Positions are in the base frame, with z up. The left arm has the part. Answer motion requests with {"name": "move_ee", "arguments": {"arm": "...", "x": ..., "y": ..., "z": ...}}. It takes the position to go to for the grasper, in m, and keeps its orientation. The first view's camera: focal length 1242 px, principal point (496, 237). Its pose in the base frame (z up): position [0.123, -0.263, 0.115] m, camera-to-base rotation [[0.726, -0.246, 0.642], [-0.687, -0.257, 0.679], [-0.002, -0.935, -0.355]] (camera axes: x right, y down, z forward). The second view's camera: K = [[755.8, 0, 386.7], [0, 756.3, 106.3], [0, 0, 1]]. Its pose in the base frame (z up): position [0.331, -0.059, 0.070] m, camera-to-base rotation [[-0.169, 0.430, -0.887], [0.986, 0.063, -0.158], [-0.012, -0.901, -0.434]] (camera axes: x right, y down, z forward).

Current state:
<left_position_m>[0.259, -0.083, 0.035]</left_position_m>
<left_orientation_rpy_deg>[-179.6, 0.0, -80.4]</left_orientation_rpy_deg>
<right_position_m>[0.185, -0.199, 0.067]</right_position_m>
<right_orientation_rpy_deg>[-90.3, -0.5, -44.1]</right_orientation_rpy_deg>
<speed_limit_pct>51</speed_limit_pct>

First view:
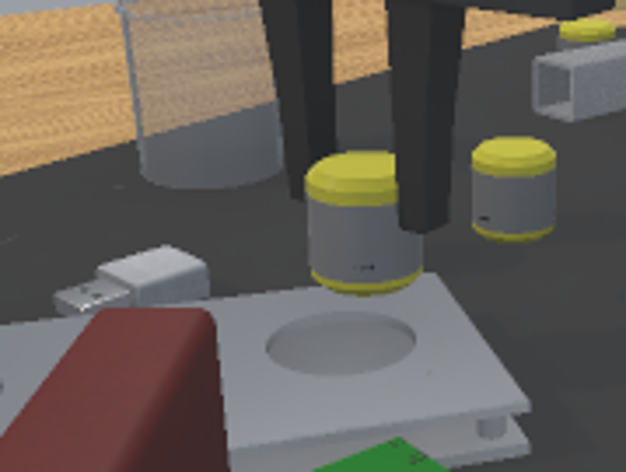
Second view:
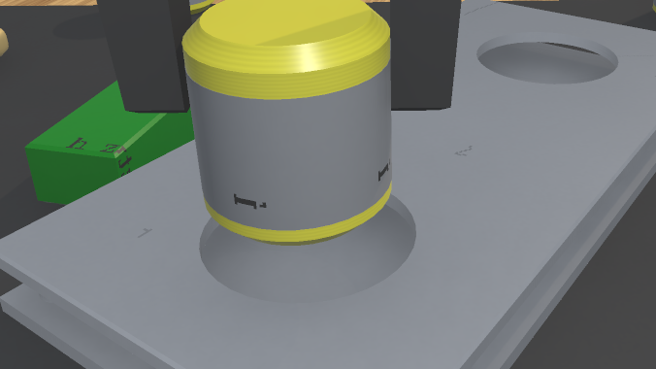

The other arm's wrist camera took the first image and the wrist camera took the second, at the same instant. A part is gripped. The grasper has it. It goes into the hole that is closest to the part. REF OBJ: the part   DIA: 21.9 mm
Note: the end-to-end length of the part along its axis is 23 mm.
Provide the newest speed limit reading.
51%
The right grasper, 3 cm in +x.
{"name": "move_ee", "arguments": {"arm": "right", "x": 0.215, "y": -0.199, "z": 0.067}}
